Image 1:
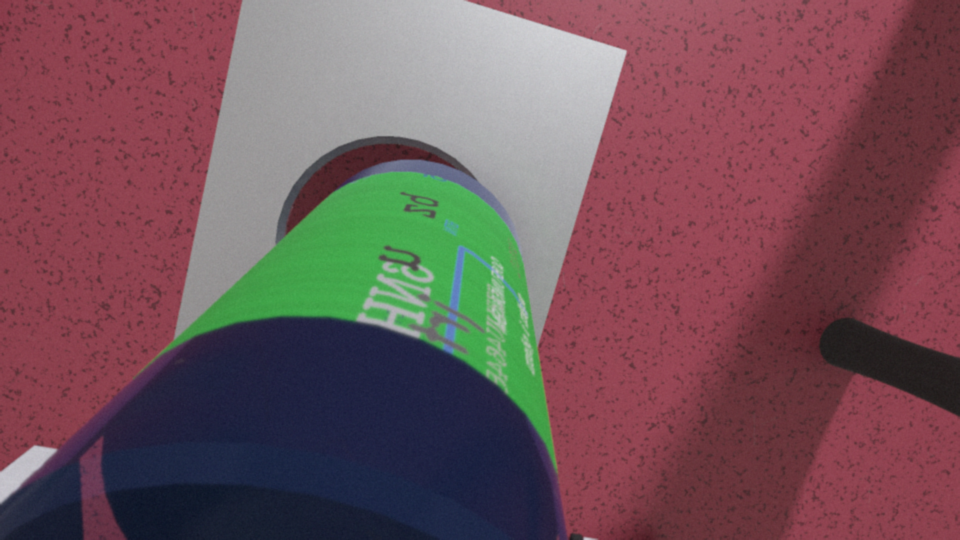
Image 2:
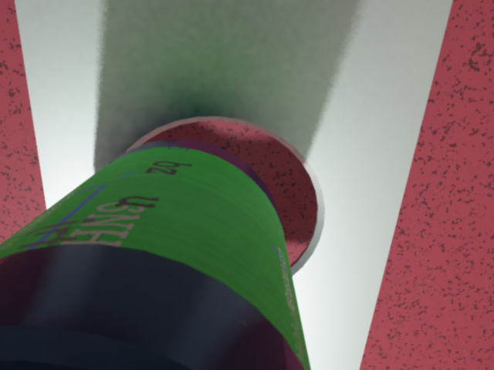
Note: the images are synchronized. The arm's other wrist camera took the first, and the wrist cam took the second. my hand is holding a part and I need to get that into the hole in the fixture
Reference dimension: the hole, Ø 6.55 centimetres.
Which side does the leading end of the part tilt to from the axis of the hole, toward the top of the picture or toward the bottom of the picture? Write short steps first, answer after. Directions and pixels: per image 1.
Leading end at [417, 263]
50 mm back along its center line: [384, 362]
If it were straight, that would be at [395, 297]
The difference has a component of 67.3 px toward the bottom of the picture
At about 5.02 px/mm, that's 67.3 / 5.02 = 13.4 mm
Its rear end leans asin(13.4 / 50) = 16° that way, so its leading end points toward the top of the picture
Answer: Up
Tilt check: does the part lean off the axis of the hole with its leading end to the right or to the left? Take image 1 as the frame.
Right
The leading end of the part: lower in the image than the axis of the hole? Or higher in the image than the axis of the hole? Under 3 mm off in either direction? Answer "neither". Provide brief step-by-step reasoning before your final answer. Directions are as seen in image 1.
Leading end at [417, 263], hole at [390, 251]
Gap along the axis ≈ 10.8 mm
Pushed straight in, it lands at [420, 258]
Its miss has a component of 7.0 px toward the bottom of the picture
Scale that way ≈ 3.23 px/mm
Offset = 7.0 / 3.23 = 2.2 mm
Answer: neither
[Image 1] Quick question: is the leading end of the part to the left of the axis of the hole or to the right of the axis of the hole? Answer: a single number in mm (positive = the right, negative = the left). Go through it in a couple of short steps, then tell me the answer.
Leading end at [417, 263], hole at [390, 251]
Gap along the axis ≈ 10.8 mm
Pushed straight in, it lands at [420, 258]
Its miss has a component of 30.0 px to the right
Scale that way ≈ 3.26 px/mm
Offset = 30.0 / 3.26 = 9.2 mm
Answer: 9.2
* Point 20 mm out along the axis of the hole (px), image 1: [379, 259]
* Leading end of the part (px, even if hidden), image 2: [181, 237]
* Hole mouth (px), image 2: [214, 218]
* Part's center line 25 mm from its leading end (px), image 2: [168, 272]
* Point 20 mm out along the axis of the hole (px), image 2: [211, 257]
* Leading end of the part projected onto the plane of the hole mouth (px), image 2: [185, 218]
